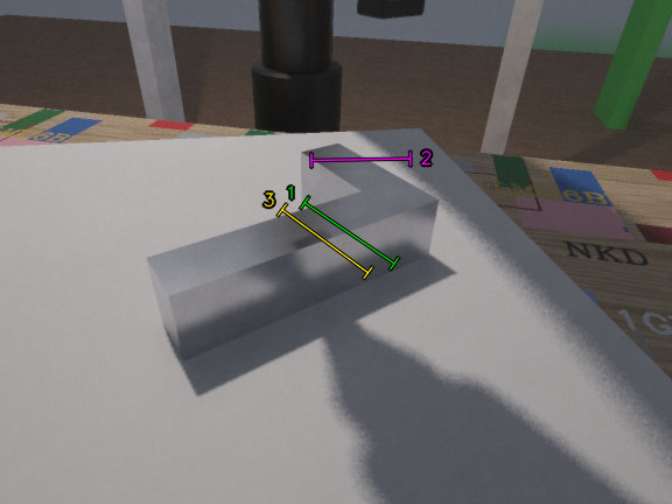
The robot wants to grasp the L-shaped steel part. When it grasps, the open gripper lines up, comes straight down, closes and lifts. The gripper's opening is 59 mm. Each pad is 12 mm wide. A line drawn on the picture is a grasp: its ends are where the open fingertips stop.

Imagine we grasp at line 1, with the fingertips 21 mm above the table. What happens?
It's held firmly, and lifts cleanly.
